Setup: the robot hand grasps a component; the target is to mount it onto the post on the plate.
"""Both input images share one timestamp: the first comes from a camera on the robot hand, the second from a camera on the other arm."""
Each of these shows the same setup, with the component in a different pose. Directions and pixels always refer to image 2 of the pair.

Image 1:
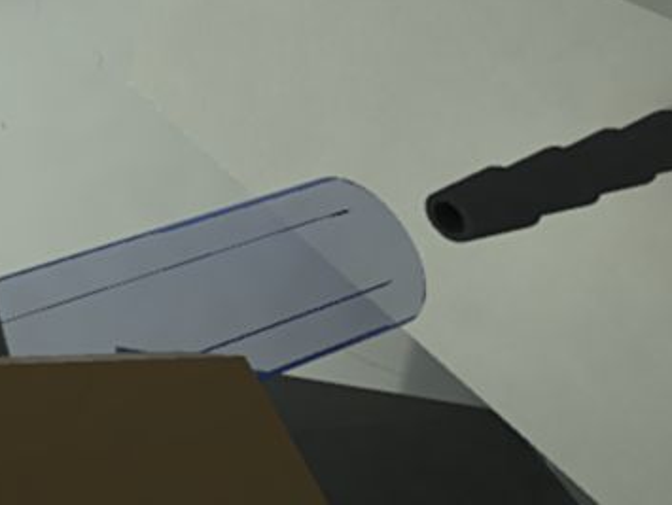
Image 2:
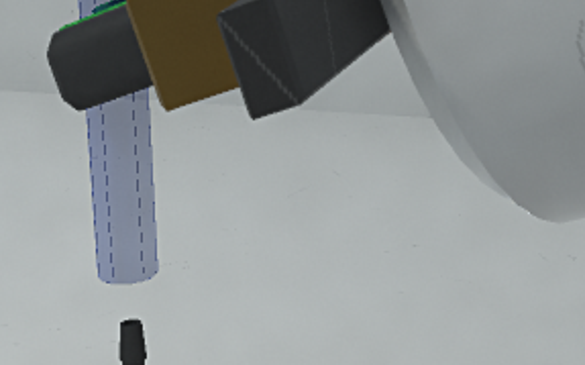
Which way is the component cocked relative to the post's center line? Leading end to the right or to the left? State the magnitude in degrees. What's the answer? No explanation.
0°
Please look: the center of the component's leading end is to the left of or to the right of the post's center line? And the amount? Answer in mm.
0 mm
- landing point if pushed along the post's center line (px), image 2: x=130, y=323
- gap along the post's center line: 8 mm

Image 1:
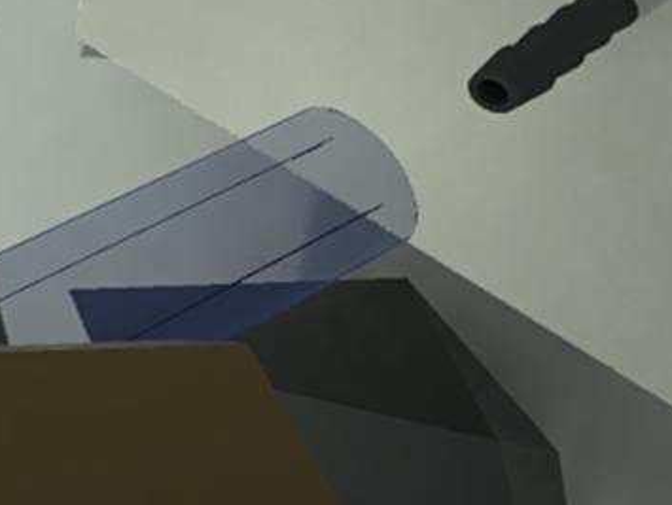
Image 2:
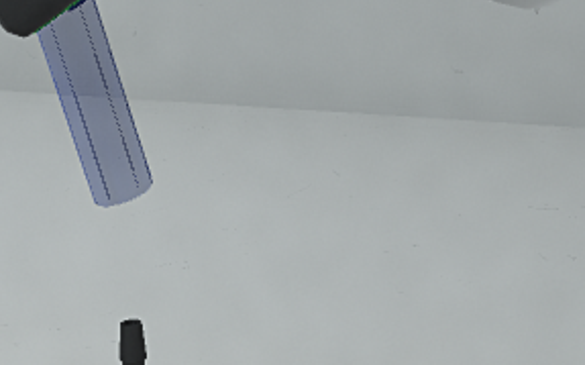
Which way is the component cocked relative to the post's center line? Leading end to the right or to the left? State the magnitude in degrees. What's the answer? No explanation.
right, 13°
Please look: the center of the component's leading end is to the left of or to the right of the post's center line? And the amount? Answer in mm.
0 mm
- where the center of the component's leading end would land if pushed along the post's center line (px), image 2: x=131, y=319
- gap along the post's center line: 20 mm

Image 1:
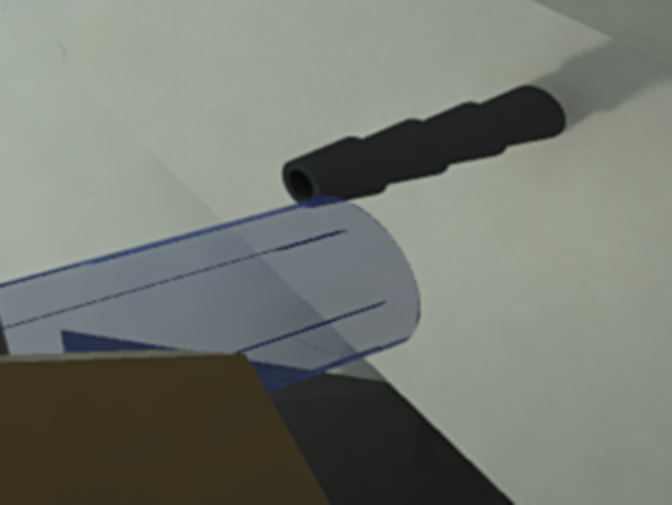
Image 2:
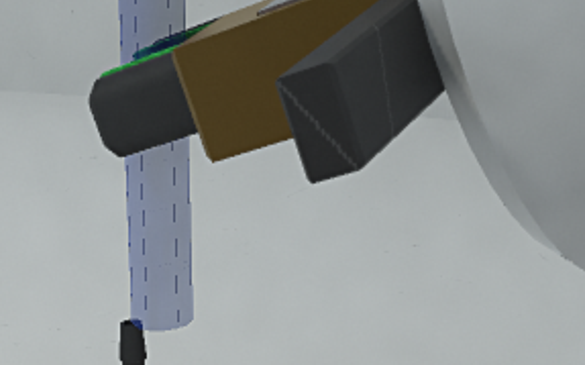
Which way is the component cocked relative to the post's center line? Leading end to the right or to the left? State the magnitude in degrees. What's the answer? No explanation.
left, 1°
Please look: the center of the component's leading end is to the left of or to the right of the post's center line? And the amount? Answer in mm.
right, 5 mm
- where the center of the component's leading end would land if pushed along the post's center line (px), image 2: x=162, y=329
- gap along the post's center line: 1 mm
